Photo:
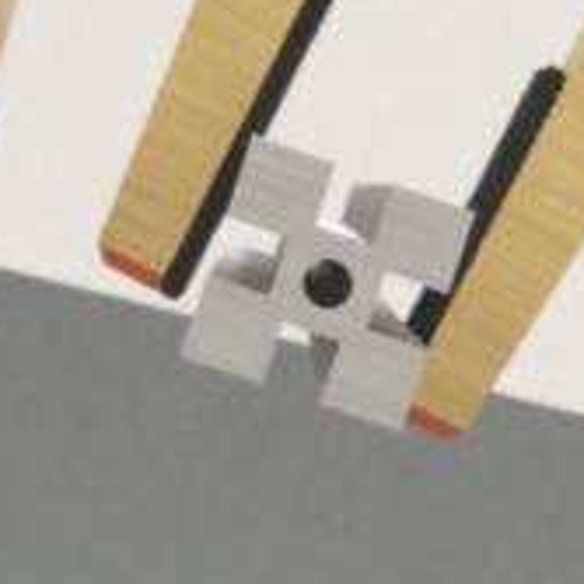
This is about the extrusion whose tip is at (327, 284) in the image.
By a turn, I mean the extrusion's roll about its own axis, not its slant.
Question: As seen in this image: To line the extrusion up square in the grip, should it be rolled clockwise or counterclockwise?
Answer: clockwise

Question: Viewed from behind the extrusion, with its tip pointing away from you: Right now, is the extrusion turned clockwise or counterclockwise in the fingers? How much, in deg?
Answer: clockwise, 9°

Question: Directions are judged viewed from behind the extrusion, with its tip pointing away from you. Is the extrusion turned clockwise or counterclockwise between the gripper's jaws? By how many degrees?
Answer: clockwise, 9°

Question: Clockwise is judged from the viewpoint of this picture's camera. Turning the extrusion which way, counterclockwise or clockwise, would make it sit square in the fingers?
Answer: clockwise
